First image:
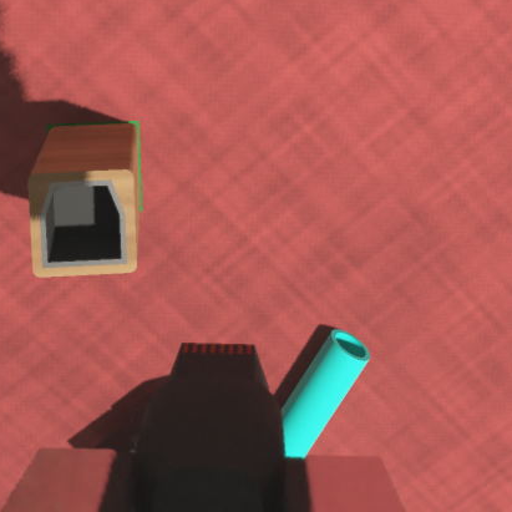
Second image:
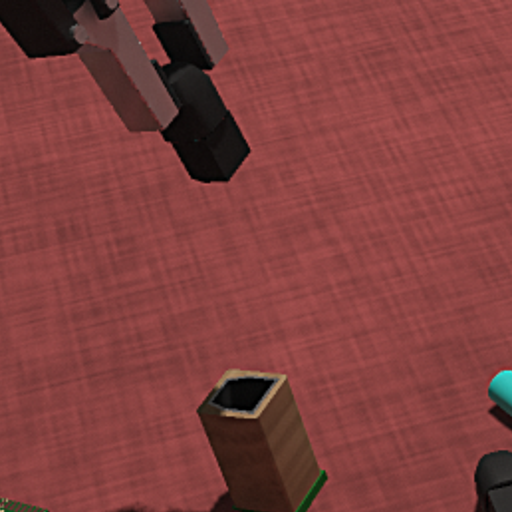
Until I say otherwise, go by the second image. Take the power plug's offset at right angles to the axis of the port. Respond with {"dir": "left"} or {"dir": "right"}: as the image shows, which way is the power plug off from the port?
{"dir": "right"}
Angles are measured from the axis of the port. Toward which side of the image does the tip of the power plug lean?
Right
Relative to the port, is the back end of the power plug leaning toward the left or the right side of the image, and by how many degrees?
Toward the left side, 9 degrees
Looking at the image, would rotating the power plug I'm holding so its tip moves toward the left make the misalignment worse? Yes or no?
No
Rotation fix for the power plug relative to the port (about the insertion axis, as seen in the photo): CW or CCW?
CCW
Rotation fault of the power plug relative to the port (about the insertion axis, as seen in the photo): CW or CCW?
CW
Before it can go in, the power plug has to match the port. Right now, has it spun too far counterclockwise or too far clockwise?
clockwise
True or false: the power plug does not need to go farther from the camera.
True
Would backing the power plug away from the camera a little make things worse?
Yes
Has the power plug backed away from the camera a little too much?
Yes
